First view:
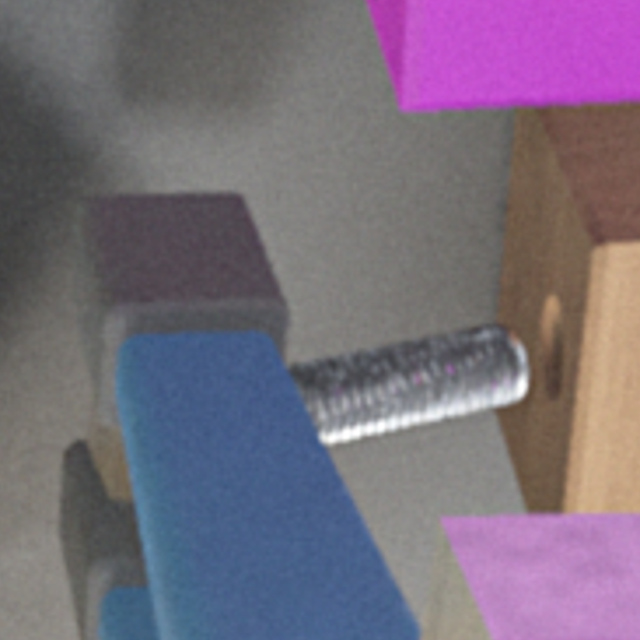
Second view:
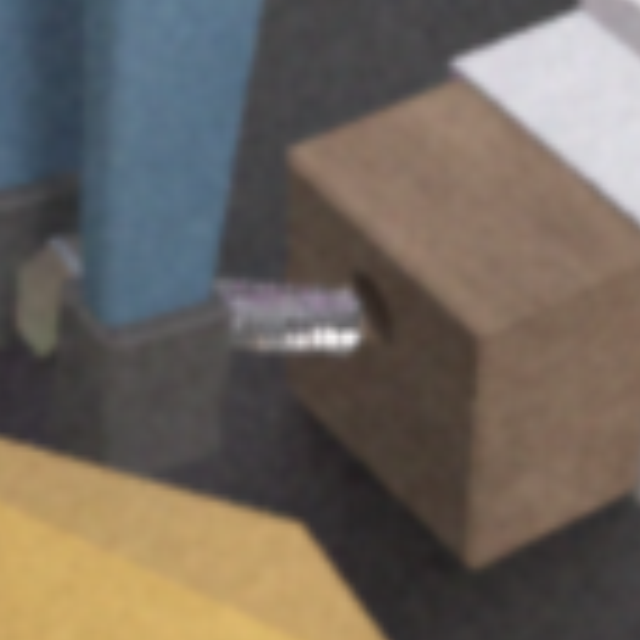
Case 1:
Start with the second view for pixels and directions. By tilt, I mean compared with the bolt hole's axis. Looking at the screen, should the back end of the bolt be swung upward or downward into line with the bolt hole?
downward

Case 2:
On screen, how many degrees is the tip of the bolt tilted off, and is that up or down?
22°, down

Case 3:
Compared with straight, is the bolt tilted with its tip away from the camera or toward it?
It's tilted with its tip away from the camera.

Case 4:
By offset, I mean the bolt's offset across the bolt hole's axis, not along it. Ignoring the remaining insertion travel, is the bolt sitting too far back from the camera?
No.
